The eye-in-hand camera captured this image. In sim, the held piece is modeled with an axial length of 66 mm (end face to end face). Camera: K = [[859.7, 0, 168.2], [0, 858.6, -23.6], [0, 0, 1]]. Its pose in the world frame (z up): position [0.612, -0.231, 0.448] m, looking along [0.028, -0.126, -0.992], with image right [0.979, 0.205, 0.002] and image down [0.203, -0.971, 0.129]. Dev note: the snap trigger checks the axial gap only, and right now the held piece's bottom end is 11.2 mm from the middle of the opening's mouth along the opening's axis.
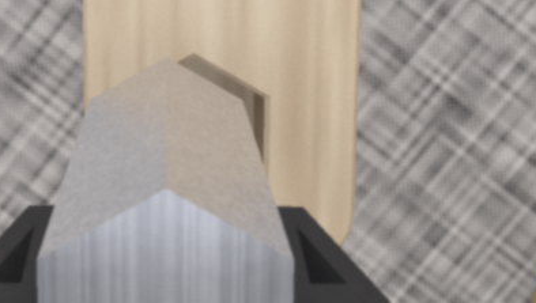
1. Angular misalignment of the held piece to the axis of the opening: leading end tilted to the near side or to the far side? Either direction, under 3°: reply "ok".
ok
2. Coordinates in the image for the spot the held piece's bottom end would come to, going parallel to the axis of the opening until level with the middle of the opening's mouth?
(166, 124)
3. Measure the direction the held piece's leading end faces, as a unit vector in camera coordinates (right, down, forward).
[0.00, -0.13, 0.99]
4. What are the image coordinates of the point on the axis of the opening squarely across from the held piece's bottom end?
(194, 157)
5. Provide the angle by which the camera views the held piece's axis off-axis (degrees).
18°
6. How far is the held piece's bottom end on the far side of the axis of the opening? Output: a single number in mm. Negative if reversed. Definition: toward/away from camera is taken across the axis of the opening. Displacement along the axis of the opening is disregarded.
-3
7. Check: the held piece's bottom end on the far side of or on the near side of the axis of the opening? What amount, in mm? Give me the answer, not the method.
near side, 3 mm
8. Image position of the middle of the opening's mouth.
(193, 139)
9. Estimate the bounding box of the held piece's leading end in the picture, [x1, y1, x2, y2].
[89, 62, 242, 220]
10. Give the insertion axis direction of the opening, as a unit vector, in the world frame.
[0.00, 0.00, -1.00]
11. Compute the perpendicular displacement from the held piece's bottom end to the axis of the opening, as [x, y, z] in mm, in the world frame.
[6.0, -1.8, 0.0]
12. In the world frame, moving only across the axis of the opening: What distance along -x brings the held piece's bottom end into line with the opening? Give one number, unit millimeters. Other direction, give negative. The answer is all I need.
-6
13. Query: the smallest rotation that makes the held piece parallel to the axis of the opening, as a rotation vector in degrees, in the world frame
[0, 0, 0]
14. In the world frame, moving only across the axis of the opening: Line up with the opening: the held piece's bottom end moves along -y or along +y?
-y
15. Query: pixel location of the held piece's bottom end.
(166, 142)
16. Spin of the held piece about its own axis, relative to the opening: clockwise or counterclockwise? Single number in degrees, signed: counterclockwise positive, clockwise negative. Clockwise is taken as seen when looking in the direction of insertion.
0
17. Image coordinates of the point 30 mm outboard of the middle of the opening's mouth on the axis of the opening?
(198, 195)
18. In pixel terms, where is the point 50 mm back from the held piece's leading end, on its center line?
(165, 264)
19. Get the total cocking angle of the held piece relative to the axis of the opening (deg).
0°
